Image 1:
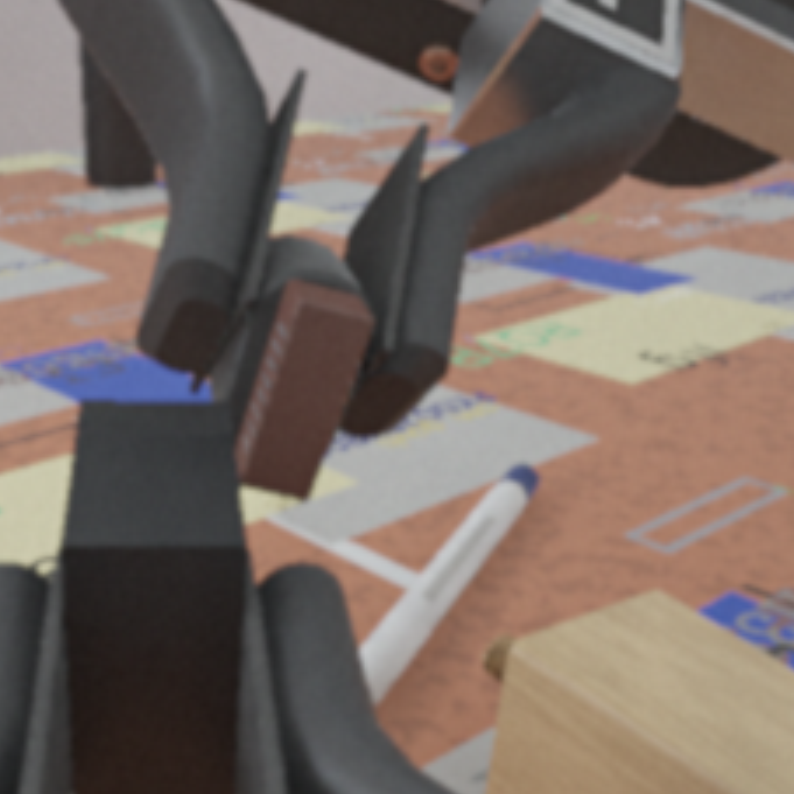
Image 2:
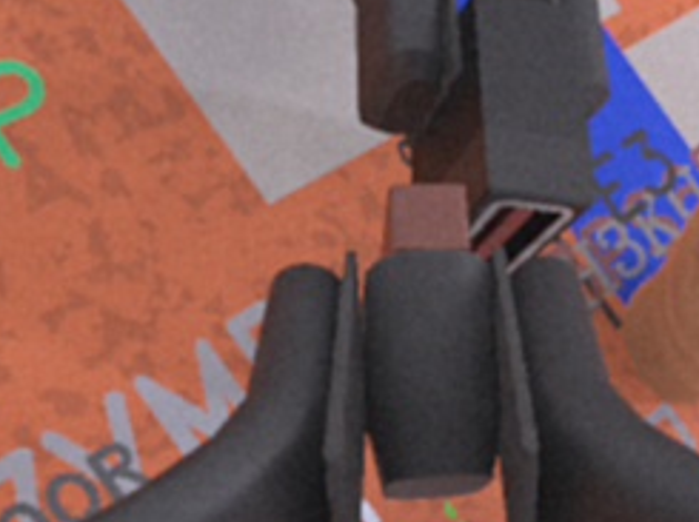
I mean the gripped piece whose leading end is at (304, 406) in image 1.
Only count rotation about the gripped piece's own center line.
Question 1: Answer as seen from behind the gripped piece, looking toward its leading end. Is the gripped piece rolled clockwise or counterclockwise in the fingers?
Clockwise

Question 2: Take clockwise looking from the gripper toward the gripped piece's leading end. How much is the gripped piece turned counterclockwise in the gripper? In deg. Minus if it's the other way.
-5.9

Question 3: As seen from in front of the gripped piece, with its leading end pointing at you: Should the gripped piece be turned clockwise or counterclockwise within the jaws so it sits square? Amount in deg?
Clockwise, 5.9°

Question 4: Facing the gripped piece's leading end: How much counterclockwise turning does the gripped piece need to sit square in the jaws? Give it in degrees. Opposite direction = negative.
-5.9
